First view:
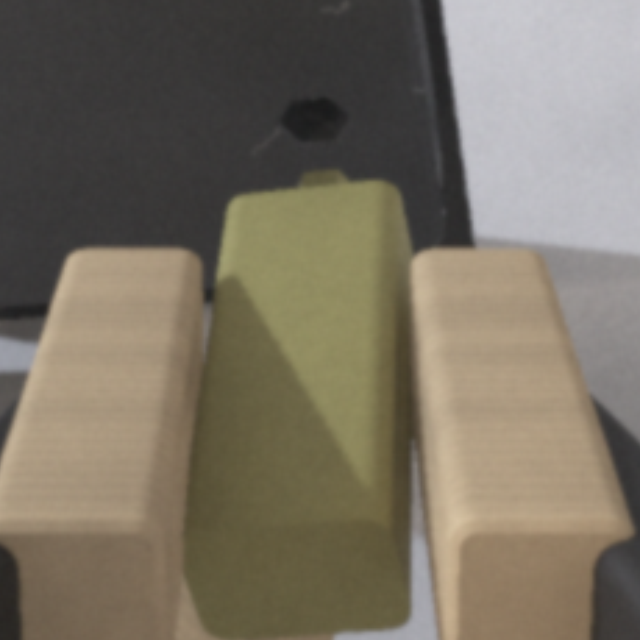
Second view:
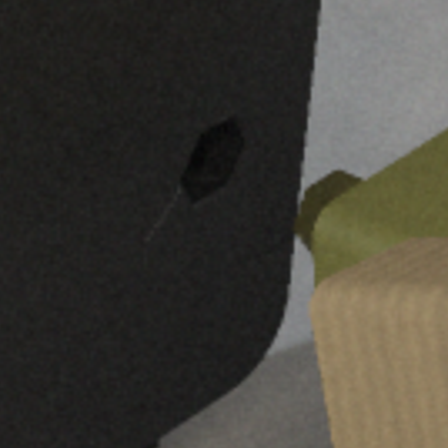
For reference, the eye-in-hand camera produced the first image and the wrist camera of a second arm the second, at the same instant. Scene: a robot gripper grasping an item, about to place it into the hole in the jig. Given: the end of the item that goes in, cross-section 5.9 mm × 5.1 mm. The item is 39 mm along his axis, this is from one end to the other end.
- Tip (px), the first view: (325, 192)
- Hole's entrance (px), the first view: (314, 122)
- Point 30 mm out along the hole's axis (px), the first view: (311, 407)
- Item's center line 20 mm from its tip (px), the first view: (311, 364)
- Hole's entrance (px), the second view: (216, 162)
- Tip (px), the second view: (322, 211)
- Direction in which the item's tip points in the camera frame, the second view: [-0.66, -0.34, 0.68]
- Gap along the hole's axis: 8.3 mm
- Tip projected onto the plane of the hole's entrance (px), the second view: (226, 158)
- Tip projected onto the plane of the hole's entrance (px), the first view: (326, 123)

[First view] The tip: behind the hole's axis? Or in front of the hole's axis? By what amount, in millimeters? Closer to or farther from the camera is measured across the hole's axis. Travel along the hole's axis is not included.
0.0 mm

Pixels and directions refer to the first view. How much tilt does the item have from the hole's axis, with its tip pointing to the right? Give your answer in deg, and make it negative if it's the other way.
3

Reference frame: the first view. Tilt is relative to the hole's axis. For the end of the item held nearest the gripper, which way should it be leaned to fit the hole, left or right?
right

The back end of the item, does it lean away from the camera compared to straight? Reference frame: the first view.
No

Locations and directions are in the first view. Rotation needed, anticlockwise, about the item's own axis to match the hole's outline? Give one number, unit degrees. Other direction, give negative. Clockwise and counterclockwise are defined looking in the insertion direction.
-3

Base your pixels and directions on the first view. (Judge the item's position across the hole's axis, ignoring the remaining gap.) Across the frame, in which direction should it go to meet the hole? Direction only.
left

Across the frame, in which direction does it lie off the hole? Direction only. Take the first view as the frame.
right
